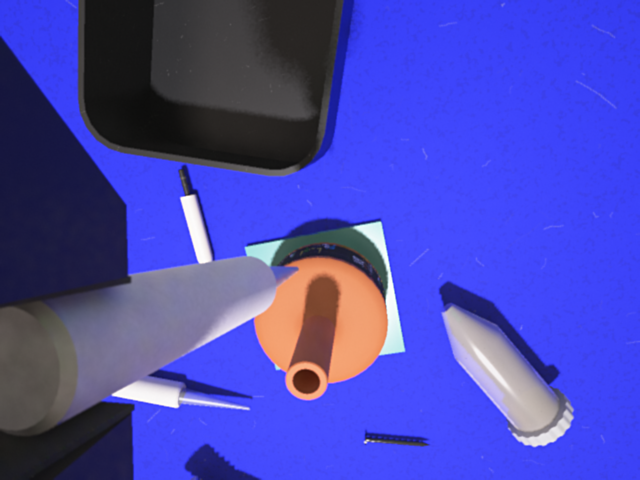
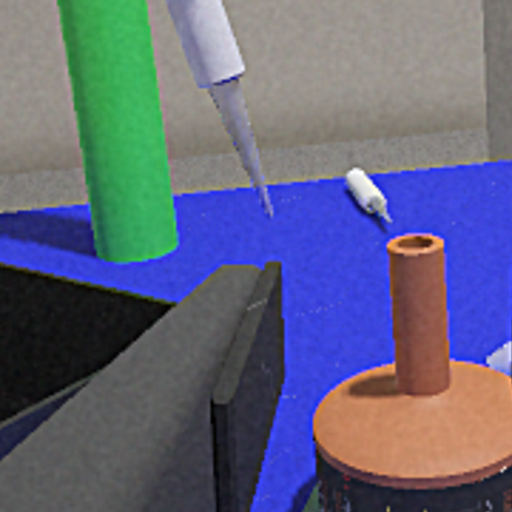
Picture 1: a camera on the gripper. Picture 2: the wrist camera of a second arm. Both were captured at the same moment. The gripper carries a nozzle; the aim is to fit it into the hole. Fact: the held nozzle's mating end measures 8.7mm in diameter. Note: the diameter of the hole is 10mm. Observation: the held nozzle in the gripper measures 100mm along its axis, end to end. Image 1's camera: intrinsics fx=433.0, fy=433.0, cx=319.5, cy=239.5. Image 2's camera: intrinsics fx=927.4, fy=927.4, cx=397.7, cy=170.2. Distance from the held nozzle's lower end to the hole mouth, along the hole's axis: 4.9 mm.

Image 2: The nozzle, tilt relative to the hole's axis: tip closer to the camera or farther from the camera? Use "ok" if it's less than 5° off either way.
ok

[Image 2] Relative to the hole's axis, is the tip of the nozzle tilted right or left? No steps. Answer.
right

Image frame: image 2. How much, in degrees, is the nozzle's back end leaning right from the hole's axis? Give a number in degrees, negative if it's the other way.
-13

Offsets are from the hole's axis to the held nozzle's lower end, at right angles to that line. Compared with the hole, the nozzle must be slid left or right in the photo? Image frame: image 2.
Right

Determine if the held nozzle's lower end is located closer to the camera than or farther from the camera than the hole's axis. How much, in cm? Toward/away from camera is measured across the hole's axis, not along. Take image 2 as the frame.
farther, 1.86 cm

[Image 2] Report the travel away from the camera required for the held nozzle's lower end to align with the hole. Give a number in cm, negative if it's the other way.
-1.86
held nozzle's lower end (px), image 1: [296, 269]
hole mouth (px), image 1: [306, 381]
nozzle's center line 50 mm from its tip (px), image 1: [230, 291]
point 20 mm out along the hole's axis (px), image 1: [297, 417]
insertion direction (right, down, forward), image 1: [0.10, -0.23, 0.97]
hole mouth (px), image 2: [415, 242]
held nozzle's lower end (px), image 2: [270, 216]
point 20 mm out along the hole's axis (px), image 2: [411, 169]
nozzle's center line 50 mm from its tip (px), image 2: [208, 44]
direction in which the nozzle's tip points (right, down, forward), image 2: [0.29, 0.92, 0.27]
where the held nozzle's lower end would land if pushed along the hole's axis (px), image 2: [272, 232]
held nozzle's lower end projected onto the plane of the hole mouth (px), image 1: [298, 264]

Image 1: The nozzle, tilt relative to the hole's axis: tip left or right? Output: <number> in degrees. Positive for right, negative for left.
10

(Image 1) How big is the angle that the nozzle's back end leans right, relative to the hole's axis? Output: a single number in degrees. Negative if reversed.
-10

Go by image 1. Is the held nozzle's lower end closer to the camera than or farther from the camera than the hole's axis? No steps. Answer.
closer

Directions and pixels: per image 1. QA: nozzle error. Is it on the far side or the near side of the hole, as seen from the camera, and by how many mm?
Near side, 39.9 mm
